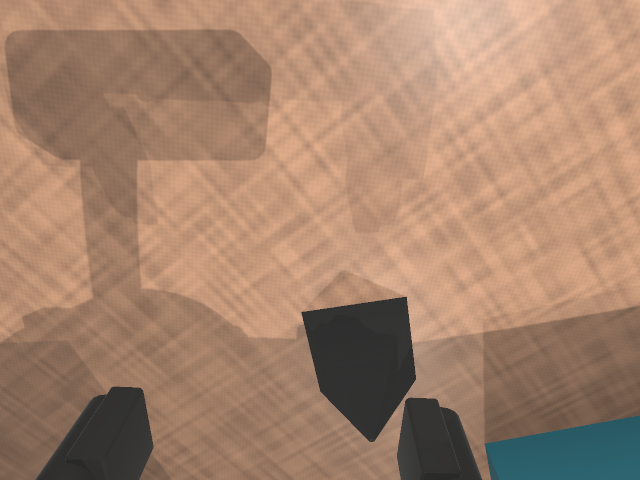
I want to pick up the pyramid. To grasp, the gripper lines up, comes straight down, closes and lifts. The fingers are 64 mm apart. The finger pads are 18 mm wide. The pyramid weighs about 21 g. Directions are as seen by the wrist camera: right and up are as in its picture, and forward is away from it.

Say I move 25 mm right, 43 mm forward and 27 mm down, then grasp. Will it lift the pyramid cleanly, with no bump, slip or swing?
No
